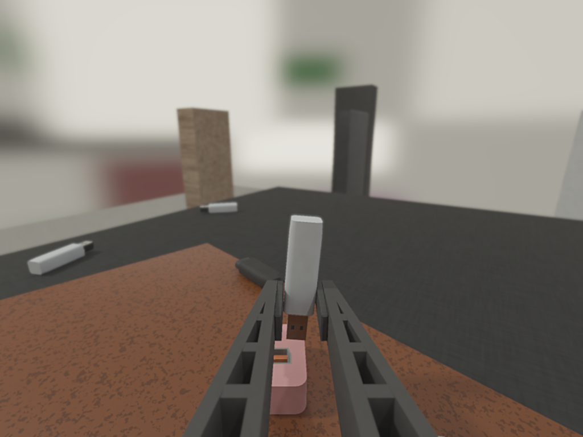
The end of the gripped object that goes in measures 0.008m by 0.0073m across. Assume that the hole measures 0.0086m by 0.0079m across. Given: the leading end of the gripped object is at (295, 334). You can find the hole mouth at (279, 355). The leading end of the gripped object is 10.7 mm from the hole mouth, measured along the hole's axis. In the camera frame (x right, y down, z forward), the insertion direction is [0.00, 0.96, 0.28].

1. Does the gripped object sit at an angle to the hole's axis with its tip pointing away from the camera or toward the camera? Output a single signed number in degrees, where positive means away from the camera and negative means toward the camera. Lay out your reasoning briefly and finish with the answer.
Tip at (295, 334)
30 mm back along its center line: (302, 267)
If it were straight, that would be at (296, 269)
The difference has a component of 2.4 px away from the camera
At about 1.13 px/mm, that's 2.4 / 1.13 = 2.1 mm
Its rear end leans asin(2.1 / 30) = 4° that way, so its tip points toward the camera
Answer: -4
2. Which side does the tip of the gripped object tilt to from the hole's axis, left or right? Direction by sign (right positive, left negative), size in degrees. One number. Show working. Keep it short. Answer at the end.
Tip at (295, 334)
30 mm back along its center line: (302, 267)
If it were straight, that would be at (296, 269)
The difference has a component of 6.2 px right
At about 2.55 px/mm, that's 6.2 / 2.55 = 2.4 mm
Its rear end leans asin(2.4 / 30) = 5° that way, so its tip points left
Answer: -5
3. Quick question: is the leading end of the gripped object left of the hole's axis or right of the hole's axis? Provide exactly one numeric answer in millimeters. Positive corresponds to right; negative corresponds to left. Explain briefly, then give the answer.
Tip at (295, 334), hole at (279, 355)
Gap along the axis ≈ 10.7 mm
Pushed straight in, it lands at (295, 356)
Its miss has a component of 15.8 px right
Scale that way ≈ 2.34 px/mm
Offset = 15.8 / 2.34 = 6.8 mm
Answer: +6.8
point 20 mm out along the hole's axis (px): (279, 315)
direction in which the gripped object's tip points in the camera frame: [-0.08, 0.98, 0.21]
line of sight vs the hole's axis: 49°
